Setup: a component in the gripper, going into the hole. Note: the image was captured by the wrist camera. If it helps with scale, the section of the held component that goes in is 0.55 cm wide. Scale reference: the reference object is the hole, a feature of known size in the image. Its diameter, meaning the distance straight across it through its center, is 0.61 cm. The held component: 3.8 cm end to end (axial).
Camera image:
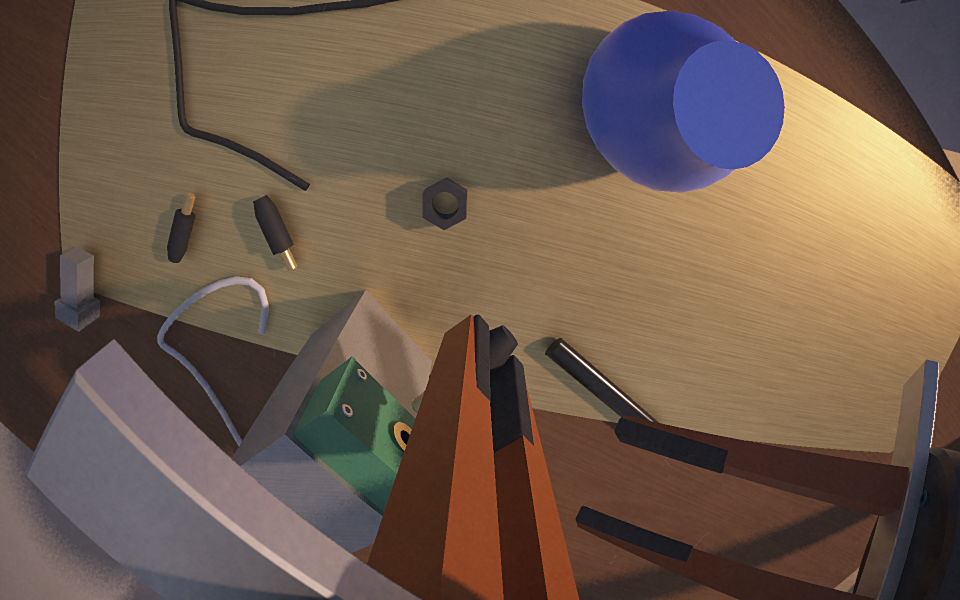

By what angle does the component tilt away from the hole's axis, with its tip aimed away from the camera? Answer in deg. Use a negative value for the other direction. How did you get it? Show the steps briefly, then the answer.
If it were straight, the component would be seen about 62° from end-on
It's seen about 65° from end-on
Its tail end leans 65 - 62 = 3° away from the camera, so its tip points towards the camera
Answer: -3

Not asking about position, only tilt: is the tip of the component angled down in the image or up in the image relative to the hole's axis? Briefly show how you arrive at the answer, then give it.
Tip at (415, 408)
30 mm back along its center line: (488, 352)
If it were straight, that would be at (491, 359)
The difference has a component of 7.5 px up in the image
At about 3.36 px/mm, that's 7.5 / 3.36 = 2.2 mm
Its tail end leans asin(2.2 / 30) = 4° that way, so its tip points down in the image
Answer: down

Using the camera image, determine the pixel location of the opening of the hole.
(406, 438)

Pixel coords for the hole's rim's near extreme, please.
(402, 441)

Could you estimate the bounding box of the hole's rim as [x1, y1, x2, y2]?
[400, 430, 413, 446]

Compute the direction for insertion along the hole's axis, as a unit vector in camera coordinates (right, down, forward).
[-0.79, 0.57, 0.23]

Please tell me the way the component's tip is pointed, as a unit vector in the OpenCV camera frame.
[-0.76, 0.63, 0.16]

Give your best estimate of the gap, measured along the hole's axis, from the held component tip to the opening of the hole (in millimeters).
9.0 mm

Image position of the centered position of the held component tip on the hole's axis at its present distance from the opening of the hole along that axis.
(427, 425)

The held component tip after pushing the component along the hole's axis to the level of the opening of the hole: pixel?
(395, 421)
